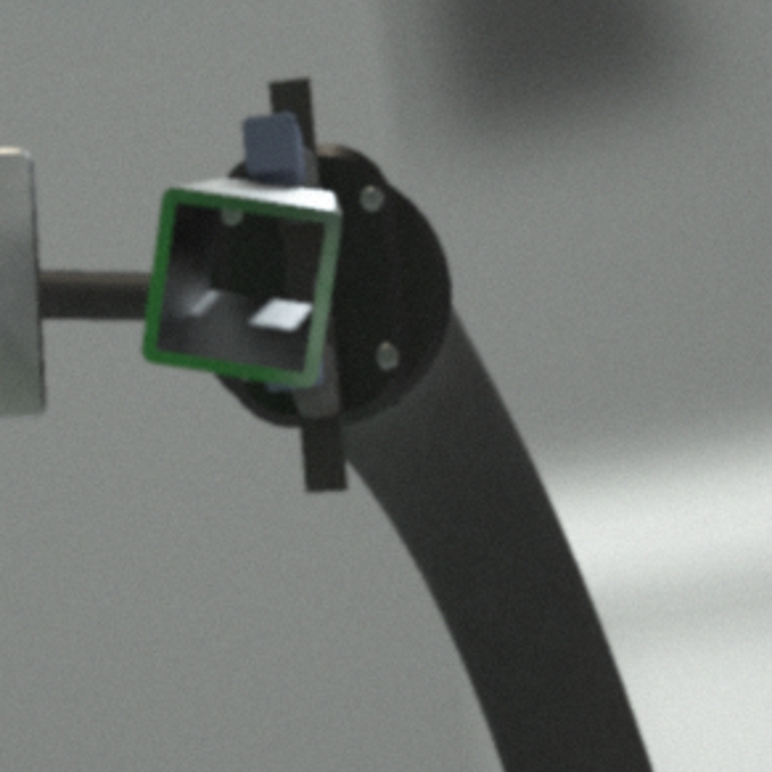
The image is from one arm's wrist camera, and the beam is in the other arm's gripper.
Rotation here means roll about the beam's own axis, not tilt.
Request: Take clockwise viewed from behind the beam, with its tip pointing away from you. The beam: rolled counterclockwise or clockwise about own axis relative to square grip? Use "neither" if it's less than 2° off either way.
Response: Counterclockwise
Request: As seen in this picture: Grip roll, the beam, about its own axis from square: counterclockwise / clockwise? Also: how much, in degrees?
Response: 14° clockwise
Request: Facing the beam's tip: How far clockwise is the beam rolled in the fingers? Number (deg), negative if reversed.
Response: +14
